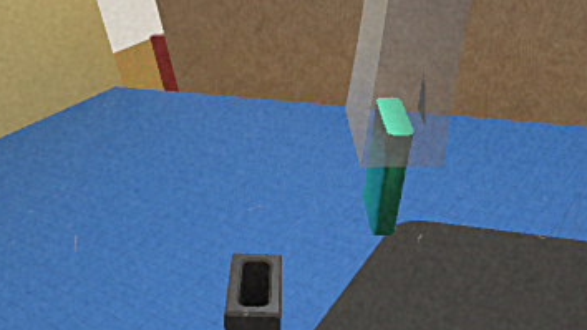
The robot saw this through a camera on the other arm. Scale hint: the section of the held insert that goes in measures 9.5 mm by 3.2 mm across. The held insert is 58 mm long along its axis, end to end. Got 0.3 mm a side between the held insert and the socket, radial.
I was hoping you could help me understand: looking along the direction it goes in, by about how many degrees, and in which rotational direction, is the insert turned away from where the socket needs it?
3° counterclockwise

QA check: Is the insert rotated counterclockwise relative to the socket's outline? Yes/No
Yes

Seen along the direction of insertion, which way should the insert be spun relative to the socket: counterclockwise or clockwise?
It should be spun clockwise.

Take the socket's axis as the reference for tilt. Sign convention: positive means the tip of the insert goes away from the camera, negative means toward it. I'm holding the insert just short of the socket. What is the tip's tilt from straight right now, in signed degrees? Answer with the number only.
8

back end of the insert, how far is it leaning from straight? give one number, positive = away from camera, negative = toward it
-8°

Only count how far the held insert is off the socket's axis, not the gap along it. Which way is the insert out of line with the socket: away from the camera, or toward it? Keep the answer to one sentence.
It is out of line away from the camera.

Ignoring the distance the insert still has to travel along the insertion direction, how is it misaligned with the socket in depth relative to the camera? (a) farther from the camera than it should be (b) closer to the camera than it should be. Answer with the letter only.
a

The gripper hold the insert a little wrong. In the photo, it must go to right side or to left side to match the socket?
Left side

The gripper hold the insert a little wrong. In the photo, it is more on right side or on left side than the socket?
Right side

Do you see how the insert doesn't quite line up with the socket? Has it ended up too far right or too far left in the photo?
It's ended up too far right.
